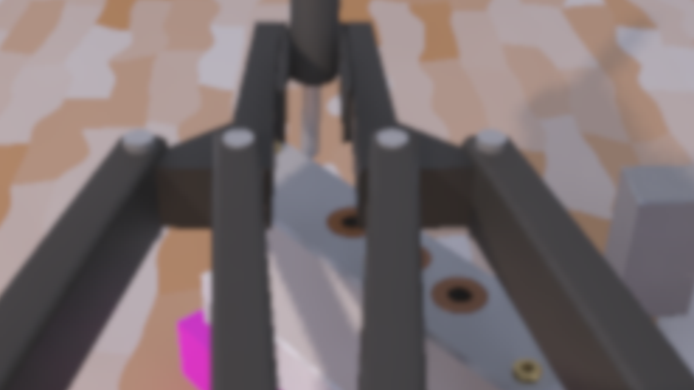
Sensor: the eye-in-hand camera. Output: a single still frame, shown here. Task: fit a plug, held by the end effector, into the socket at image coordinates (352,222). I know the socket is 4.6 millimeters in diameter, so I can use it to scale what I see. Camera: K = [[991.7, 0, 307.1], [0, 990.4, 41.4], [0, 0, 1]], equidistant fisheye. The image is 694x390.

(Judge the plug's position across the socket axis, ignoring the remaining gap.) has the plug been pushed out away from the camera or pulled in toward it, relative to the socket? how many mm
pushed out away from the camera, 21.5 mm

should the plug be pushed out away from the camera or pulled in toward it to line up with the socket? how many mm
pulled in toward the camera, 21.5 mm

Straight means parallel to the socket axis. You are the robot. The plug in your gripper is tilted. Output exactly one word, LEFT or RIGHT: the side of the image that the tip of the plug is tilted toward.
LEFT

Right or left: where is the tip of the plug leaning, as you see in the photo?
left
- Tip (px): (309, 154)
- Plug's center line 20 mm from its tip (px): (313, 66)
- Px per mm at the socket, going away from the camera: 3.2
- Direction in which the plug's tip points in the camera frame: [-0.03, 0.91, 0.42]
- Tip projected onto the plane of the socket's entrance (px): (309, 159)
